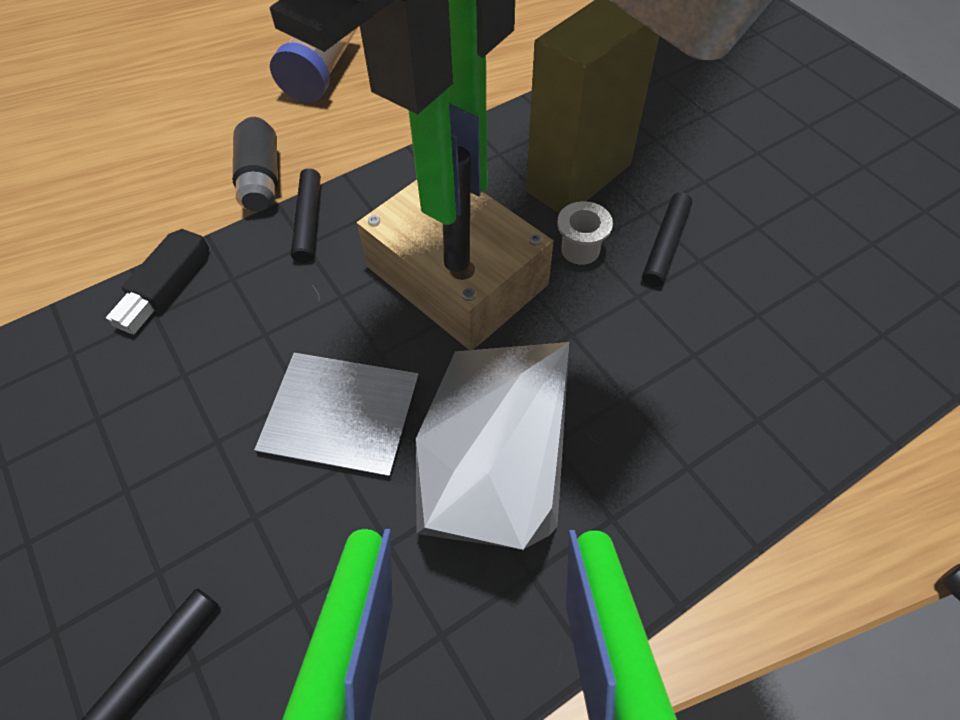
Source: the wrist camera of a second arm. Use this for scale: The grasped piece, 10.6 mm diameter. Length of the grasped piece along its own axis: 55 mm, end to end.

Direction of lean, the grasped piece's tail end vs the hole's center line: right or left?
Right
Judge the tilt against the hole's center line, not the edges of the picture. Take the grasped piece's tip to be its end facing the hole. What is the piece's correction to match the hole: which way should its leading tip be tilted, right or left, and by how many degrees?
Right, 2 degrees
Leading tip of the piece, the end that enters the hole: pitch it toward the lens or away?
Away
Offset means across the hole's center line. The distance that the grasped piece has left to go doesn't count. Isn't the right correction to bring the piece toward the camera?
No
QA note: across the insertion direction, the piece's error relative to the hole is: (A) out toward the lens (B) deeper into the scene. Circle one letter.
A
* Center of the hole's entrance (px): (462, 269)
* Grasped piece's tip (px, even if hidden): (456, 263)
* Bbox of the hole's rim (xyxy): [449, 259, 475, 279]
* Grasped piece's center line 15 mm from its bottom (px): (456, 237)
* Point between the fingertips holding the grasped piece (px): (454, 197)
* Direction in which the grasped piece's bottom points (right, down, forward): [-0.02, 0.57, 0.82]
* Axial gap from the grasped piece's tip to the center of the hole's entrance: 7.4 mm
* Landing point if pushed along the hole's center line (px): (457, 275)
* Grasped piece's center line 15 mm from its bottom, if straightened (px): (455, 238)
